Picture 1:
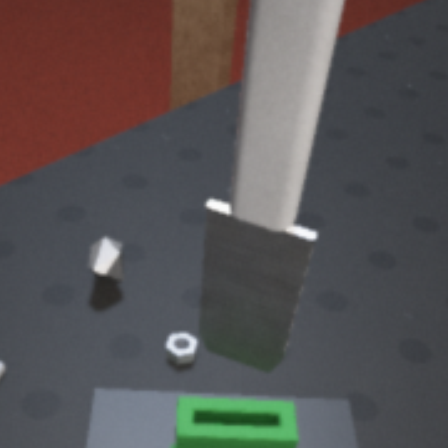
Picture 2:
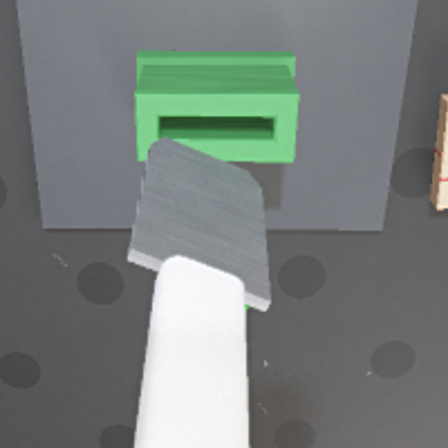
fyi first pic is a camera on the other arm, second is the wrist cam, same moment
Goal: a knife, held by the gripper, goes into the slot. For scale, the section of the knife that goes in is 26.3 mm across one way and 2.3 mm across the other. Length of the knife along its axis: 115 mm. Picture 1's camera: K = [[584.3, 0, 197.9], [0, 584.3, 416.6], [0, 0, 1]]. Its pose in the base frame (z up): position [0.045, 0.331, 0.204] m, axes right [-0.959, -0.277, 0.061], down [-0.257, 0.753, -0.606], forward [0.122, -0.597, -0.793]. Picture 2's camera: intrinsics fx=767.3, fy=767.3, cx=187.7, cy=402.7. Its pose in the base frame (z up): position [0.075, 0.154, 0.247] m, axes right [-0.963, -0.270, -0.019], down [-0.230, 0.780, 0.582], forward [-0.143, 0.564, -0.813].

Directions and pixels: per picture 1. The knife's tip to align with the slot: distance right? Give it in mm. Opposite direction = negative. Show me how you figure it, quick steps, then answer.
Tip at (238, 360), slot at (236, 417)
Gap along the axis ≈ 26.8 mm
Pushed straight in, it lands at (229, 413)
Its miss has a component of 8.2 px left
Scale that way ≈ 2.92 px/mm
Offset = 8.2 / 2.92 = 2.8 mm
=> 2.8

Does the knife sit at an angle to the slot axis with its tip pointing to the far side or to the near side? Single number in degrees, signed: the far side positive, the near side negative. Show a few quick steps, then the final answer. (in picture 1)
If it were straight, the knife would be seen about 43° from end-on
It's seen about 38° from end-on
Its rear end leans 43 - 38 = 5° to the near side, so its tip points to the far side
=> 5

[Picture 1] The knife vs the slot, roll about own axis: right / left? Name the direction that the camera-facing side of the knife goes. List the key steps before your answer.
Across its tip, its midline runs from (207, 349) to (269, 371)
Matched to the slot, that would run from (205, 359) to (271, 361)
So it's rolled about 22° left
=> left
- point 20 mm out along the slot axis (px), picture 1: (244, 379)
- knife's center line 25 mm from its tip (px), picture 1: (247, 304)
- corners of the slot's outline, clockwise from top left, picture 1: (193, 409), (279, 413), (280, 426), (193, 422)
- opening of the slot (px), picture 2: (216, 129)
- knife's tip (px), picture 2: (206, 156)
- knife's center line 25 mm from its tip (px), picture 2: (203, 206)
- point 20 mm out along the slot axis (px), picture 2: (217, 153)
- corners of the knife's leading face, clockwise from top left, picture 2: (165, 136), (247, 170), (245, 175), (163, 141)
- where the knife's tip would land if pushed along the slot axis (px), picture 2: (206, 122)

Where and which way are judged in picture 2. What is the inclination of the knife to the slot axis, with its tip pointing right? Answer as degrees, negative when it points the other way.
1

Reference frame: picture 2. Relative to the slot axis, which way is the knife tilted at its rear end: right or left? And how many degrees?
1° left
